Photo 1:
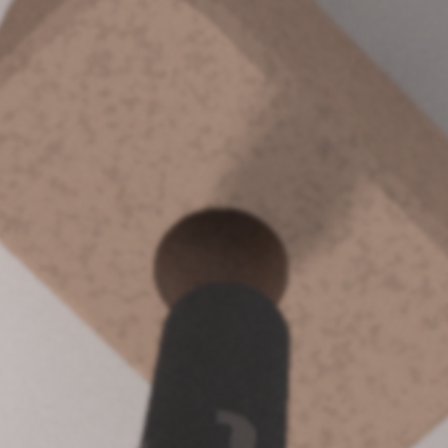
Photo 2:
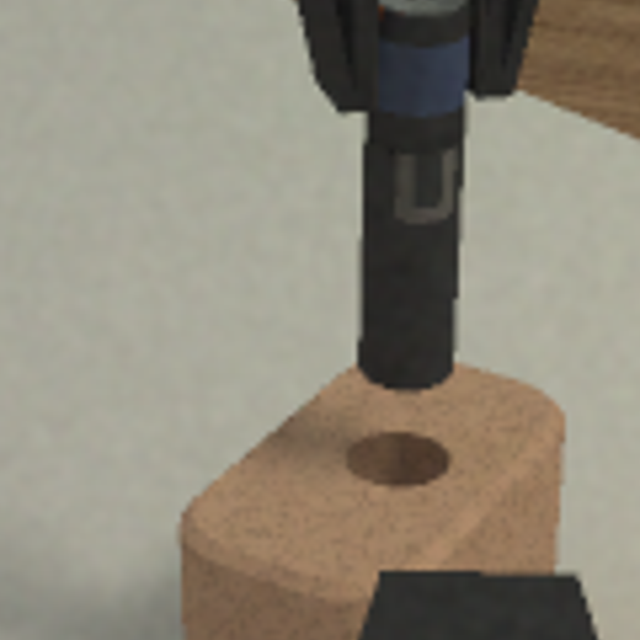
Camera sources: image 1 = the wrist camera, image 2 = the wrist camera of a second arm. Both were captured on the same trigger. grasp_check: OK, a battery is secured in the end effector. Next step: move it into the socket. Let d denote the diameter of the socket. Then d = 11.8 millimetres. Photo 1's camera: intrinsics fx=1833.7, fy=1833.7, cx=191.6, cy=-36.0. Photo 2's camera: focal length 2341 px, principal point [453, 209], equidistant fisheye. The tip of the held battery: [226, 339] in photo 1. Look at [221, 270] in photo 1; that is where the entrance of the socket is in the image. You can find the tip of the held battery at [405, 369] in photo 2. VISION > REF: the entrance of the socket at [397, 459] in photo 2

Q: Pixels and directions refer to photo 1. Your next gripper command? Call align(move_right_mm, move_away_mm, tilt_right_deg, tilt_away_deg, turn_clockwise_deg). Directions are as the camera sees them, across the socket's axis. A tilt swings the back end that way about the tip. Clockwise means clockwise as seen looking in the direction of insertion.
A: align(-0.7, -0.9, 2, 0, 0)
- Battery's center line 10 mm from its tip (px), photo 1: [218, 400]
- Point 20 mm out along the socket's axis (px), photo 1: [214, 383]
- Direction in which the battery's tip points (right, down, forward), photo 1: [0.07, -0.26, 0.96]
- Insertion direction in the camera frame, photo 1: [0.04, -0.26, 0.96]
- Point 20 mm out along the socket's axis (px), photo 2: [401, 300]
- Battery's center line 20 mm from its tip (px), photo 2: [412, 206]
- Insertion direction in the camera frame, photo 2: [-0.03, 0.90, 0.43]
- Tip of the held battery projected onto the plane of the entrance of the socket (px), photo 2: [403, 455]
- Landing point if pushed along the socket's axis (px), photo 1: [228, 280]
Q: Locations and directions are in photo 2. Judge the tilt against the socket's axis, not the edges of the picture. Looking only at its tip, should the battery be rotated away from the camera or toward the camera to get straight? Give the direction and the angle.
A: Toward the camera, 2°
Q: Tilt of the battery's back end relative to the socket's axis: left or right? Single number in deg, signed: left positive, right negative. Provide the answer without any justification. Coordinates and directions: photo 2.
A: -1
